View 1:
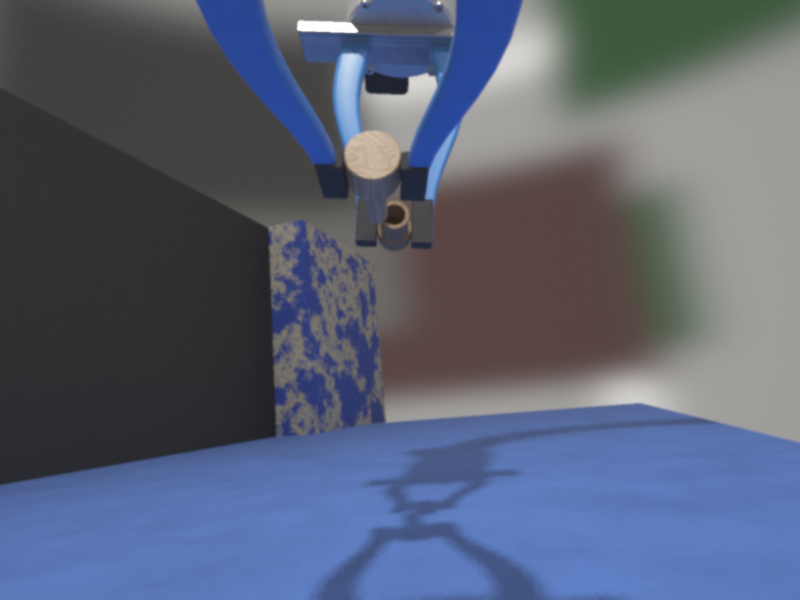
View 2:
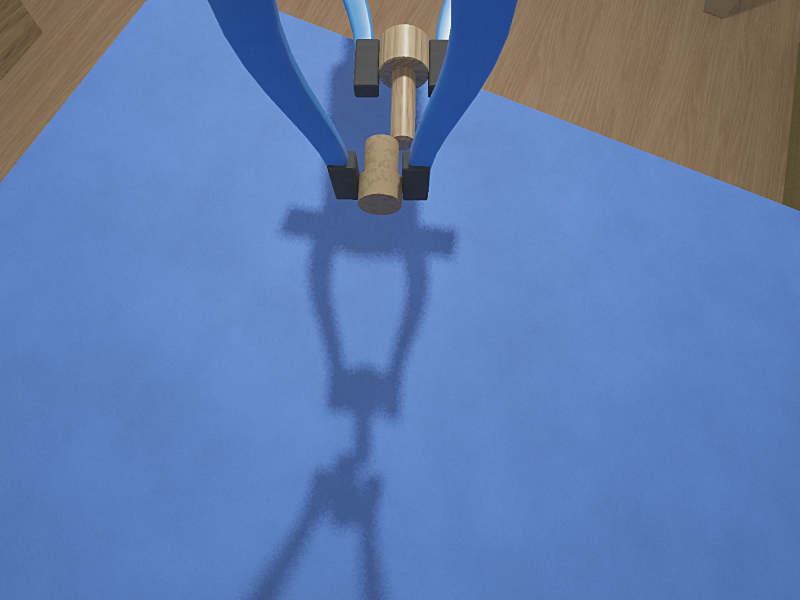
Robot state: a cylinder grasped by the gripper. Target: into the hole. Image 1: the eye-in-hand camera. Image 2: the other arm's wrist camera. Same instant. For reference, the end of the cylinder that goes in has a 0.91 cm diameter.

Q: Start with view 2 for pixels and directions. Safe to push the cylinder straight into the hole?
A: Not yet. Tilt the cylinder's tail end 3 degrees away from the viewer, pivoting on its tip. Move the cylinder 7.4 mm to the left and 0.6 mm toward the viewer. Then slide it straight in.
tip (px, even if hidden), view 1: (376, 215)
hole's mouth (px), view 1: (394, 214)
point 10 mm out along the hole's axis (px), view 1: (394, 204)
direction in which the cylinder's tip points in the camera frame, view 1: [-0.01, 0.29, 0.96]
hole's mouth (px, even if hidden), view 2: (382, 144)
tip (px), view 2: (402, 145)
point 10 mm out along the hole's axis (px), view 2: (382, 121)
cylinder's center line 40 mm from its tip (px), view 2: (404, 52)
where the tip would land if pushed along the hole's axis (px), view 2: (402, 146)
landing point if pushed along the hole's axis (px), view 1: (376, 216)
